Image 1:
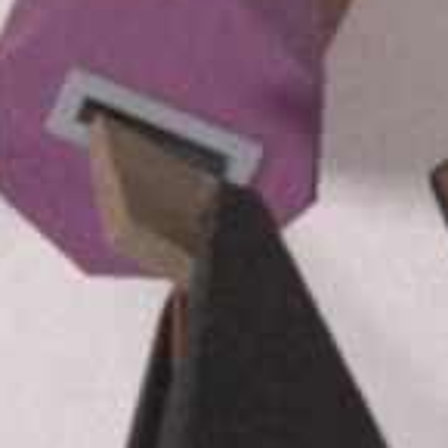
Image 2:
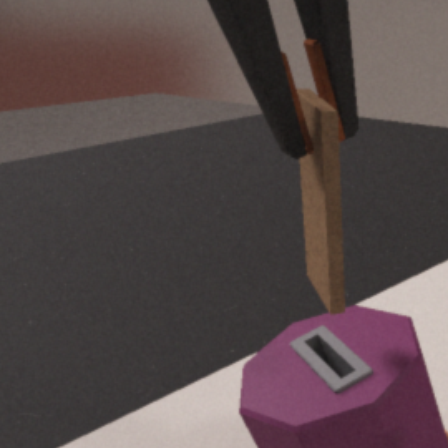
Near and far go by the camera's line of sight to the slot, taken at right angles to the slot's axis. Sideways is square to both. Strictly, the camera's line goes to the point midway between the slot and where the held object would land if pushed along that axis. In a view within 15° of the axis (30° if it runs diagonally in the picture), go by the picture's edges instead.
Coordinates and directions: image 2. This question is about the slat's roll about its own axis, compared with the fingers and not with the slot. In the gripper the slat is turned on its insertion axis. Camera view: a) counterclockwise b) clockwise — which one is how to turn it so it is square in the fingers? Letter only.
a
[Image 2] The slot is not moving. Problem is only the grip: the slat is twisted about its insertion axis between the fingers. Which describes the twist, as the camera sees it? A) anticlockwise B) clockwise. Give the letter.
B
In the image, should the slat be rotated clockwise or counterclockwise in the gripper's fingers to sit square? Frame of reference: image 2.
counterclockwise
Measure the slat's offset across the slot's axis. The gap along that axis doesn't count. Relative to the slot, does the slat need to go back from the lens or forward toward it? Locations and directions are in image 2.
Forward toward the lens, 1 mm.
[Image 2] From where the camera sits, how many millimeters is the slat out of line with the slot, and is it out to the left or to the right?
5 mm, to the right
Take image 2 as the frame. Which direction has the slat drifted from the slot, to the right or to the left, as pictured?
It has drifted to the right.
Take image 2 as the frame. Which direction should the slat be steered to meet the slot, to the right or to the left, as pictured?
It should be steered to the left.
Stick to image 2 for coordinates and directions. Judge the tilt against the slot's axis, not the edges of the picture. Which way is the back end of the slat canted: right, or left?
It's canted right.
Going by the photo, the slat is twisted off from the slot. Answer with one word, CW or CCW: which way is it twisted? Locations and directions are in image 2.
CW
